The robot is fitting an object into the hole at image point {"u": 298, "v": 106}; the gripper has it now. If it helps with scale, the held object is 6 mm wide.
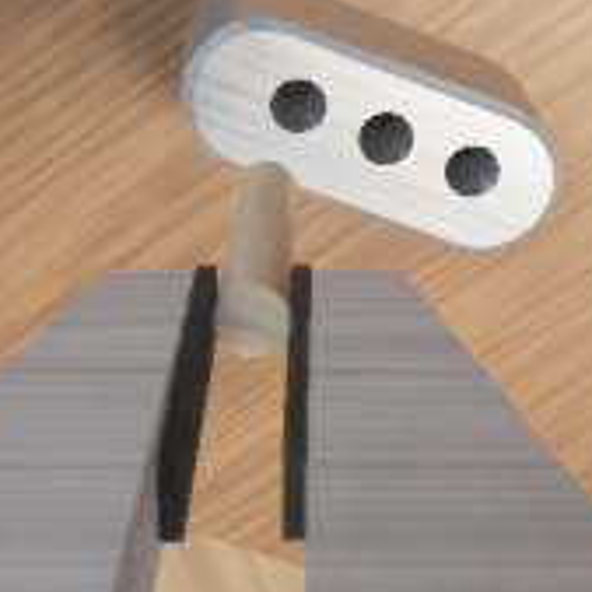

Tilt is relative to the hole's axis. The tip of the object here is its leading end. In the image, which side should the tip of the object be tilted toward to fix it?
Left
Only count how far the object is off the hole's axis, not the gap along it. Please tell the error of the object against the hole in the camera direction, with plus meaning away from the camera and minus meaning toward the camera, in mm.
+1 mm
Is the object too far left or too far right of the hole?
left
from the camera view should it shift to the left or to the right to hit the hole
to the right
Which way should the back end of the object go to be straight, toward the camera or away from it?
Away from the camera, by 4°.
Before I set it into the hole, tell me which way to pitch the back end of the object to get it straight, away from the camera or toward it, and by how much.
Away from the camera by 4°
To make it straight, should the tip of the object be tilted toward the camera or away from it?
The tip should be tilted 4° toward the camera.
